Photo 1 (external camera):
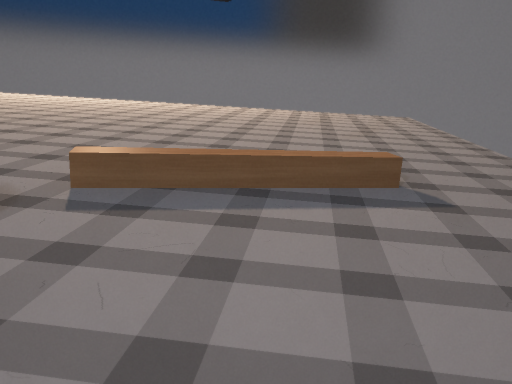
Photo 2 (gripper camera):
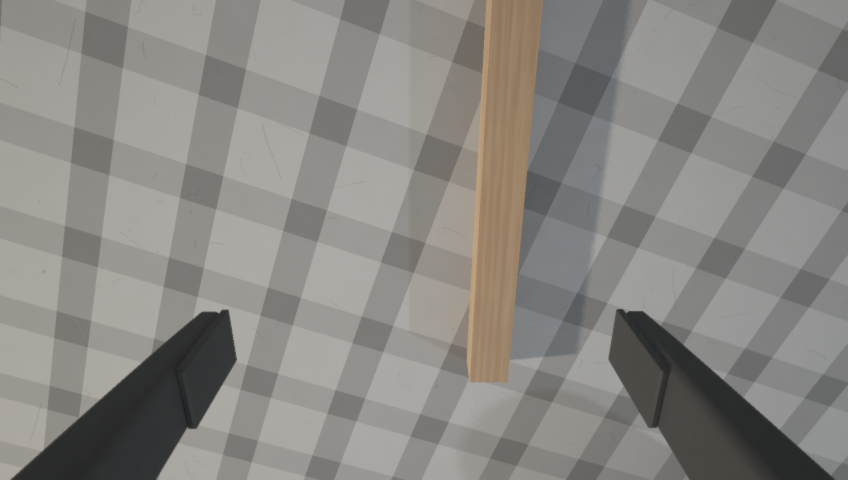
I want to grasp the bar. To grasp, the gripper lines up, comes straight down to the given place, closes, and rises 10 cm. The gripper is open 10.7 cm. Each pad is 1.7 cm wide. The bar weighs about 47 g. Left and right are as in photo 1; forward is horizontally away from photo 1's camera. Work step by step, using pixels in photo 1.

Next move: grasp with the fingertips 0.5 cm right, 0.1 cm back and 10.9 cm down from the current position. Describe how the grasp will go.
Open fingertips: [222, 147] and [249, 178]
Their height above the table: 0.8 cm
Way in: clear.
The fingers overlap it by 1.2 cm from their tips.
Width at the pads: 1.9 cm
Once gripped, the pads press on it head-on.
Weight: about 47 g
Center of mass: [245, 168], 0.1 cm horizontally from the middle of where it's gripped
The pads can hold that.
Answer: It's held firmly, and lifts cleanly.
